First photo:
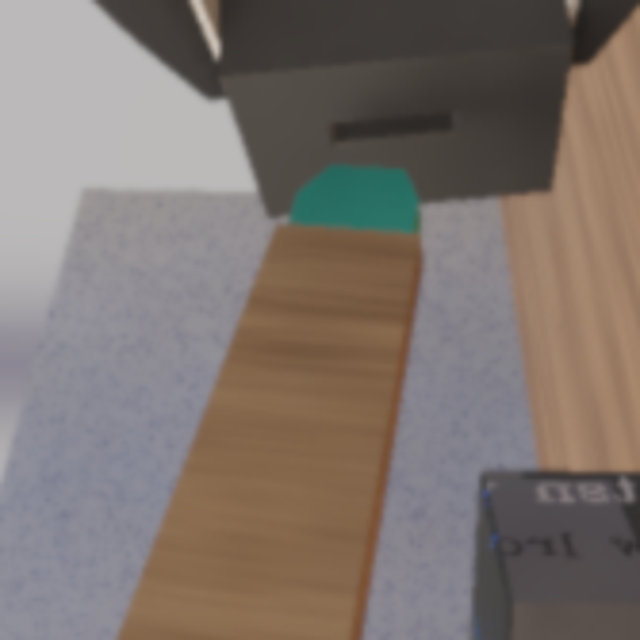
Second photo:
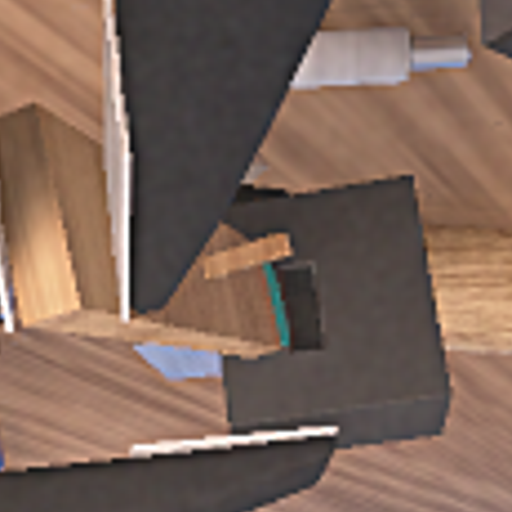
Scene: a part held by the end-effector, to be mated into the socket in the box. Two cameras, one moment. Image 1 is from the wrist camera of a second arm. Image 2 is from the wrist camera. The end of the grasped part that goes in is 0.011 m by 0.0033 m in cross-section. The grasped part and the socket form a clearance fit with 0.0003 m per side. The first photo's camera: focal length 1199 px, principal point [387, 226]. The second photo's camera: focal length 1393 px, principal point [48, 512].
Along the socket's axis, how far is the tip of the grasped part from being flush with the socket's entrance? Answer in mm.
6.6 mm
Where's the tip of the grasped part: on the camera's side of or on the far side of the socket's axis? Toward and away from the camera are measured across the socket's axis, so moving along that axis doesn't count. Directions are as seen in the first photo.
camera's side
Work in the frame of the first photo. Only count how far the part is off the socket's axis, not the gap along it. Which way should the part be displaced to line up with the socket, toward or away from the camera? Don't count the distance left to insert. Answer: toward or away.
away
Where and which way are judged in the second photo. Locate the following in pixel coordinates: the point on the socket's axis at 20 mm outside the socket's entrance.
[300, 238]
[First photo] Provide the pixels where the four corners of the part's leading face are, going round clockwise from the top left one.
[331, 164], [404, 169], [406, 184], [334, 180]
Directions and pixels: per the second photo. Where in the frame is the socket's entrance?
[302, 306]
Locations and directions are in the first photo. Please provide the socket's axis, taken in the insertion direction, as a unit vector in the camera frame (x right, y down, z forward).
[-0.07, -0.90, 0.43]
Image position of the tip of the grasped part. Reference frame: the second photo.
[275, 309]
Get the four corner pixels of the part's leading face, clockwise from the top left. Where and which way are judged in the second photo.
[261, 286], [277, 281], [288, 333], [273, 337]
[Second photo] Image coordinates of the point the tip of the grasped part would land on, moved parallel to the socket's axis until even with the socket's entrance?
[276, 329]
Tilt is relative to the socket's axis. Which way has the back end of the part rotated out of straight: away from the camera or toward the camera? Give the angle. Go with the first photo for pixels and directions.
Toward the camera, 17°
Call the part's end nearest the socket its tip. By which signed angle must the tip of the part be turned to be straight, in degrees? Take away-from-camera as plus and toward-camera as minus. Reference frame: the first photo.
-17°
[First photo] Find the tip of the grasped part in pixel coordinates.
[368, 174]
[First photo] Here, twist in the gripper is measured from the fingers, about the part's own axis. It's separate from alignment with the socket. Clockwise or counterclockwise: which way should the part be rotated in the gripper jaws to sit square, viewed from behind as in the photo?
Clockwise
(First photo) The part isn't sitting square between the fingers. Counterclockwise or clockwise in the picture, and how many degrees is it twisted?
Counterclockwise, 7°
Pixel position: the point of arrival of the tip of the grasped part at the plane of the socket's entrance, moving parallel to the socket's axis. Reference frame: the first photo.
[364, 113]
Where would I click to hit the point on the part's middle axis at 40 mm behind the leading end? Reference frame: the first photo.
[258, 580]
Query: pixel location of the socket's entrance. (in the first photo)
[394, 130]
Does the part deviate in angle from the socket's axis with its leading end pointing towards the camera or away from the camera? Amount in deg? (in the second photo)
away, 16°
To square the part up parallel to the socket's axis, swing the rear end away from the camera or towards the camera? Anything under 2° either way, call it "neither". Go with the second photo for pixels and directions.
away
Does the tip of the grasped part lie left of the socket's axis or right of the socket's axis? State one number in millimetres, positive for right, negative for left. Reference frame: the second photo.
-3.5
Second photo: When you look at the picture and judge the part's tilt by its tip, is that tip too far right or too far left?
The tip is too far right.
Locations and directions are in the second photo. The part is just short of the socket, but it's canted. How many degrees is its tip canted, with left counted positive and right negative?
-15°
